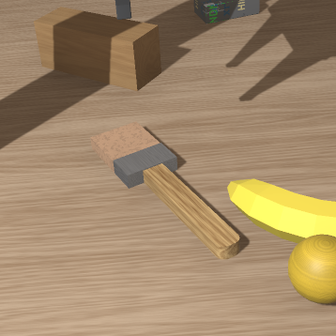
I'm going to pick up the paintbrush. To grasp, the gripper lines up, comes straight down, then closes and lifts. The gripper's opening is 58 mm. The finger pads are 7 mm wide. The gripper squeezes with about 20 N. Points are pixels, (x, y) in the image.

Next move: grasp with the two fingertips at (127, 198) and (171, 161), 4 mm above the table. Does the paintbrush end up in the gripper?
No
